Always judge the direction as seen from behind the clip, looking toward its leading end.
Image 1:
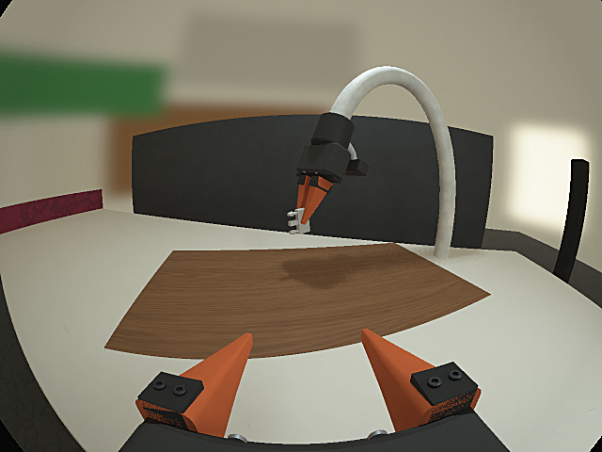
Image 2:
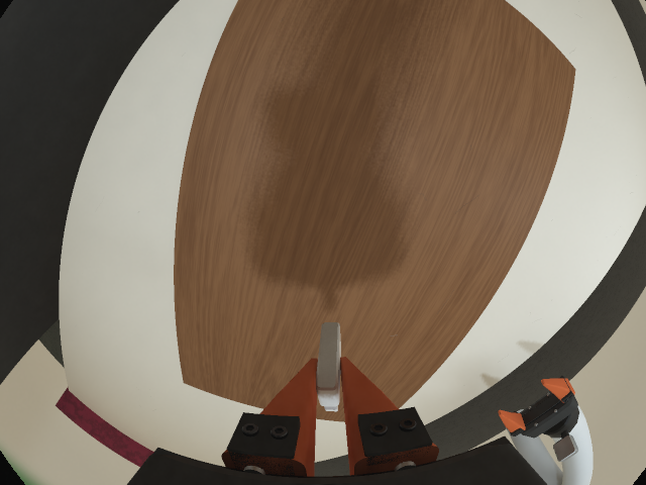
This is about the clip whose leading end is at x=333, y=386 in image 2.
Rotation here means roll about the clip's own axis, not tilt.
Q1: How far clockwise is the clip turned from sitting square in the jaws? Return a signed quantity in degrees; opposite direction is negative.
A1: 5
